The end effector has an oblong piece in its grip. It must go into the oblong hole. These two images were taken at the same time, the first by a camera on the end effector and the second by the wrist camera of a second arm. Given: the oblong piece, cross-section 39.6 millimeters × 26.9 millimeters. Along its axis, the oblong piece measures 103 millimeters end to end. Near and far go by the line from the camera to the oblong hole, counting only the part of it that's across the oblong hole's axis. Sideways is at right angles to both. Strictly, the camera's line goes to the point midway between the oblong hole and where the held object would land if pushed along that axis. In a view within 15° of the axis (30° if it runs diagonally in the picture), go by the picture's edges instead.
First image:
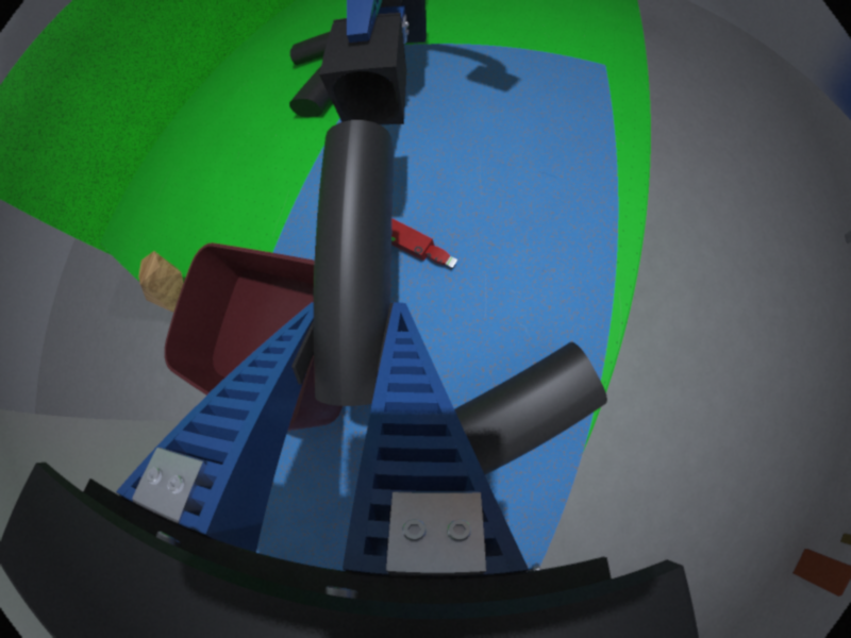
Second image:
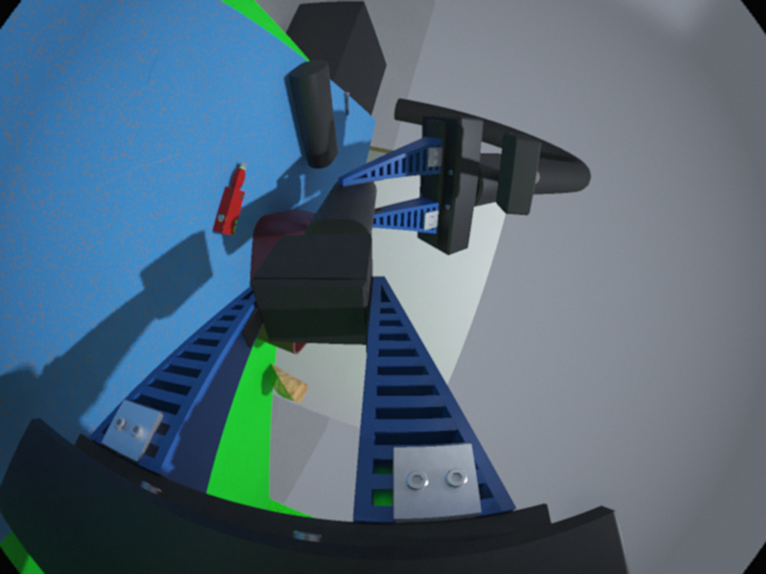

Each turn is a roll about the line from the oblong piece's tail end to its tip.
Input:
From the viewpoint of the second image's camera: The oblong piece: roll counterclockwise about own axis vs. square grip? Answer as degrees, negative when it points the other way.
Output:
0
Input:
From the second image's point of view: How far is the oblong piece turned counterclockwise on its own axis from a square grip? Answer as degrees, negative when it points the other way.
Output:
0
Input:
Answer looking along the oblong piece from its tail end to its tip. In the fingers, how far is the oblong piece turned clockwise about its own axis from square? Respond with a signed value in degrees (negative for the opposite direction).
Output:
0
